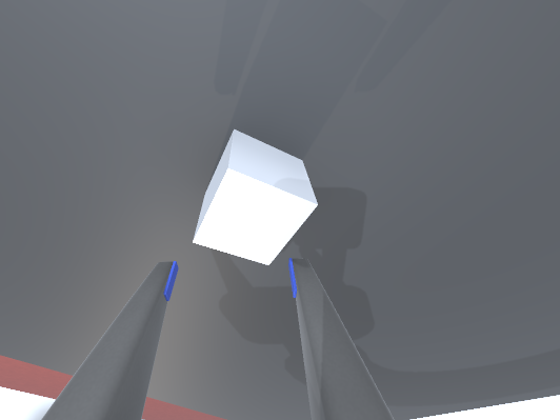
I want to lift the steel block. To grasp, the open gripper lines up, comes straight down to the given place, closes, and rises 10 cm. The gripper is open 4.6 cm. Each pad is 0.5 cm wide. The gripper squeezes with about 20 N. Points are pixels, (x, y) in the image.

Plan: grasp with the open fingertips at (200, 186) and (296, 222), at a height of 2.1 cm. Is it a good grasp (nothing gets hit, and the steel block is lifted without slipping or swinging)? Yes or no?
Yes
